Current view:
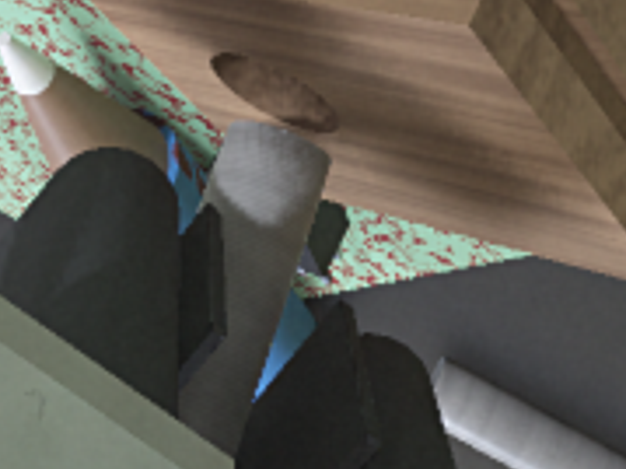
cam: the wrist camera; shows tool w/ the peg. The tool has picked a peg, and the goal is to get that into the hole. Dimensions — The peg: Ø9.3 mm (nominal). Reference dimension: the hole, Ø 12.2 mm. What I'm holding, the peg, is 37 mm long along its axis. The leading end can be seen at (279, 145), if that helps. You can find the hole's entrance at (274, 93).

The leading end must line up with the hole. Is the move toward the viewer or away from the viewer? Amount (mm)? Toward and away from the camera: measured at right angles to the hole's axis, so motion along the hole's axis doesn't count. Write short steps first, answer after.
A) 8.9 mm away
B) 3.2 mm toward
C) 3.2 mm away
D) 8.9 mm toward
Leading end at (279, 145), hole at (274, 93)
Gap along the axis ≈ 2.8 mm
Pushed straight in, it lands at (294, 117)
Its miss has a component of 11.8 px away from the viewer
Scale that way ≈ 3.67 px/mm
Offset = 11.8 / 3.67 = 3.2 mm
=> B
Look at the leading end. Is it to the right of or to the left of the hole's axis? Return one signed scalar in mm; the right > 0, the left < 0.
2.4
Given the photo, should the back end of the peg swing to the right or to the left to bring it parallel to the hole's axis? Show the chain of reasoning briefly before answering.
Leading end at (279, 145)
20 mm back along its center line: (199, 376)
If it were straight, that would be at (168, 362)
The difference has a component of 34.1 px to the right
At about 12.67 px/mm, that's 34.1 / 12.67 = 2.7 mm
Its back end leans asin(2.7 / 20) = 8° that way, so its leading end points to the left
=> Left
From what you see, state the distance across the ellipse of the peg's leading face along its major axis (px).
110
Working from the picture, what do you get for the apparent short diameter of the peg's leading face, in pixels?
32
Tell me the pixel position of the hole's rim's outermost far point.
(264, 113)
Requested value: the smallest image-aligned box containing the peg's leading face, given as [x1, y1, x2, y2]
[228, 120, 331, 169]
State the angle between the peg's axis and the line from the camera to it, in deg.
73
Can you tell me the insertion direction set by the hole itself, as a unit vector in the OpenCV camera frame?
[0.46, -0.77, 0.44]
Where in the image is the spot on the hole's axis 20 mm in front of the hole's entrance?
(161, 309)
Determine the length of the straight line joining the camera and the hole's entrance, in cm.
13.5 cm
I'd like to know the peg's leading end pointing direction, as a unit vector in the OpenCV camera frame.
[0.33, -0.82, 0.46]
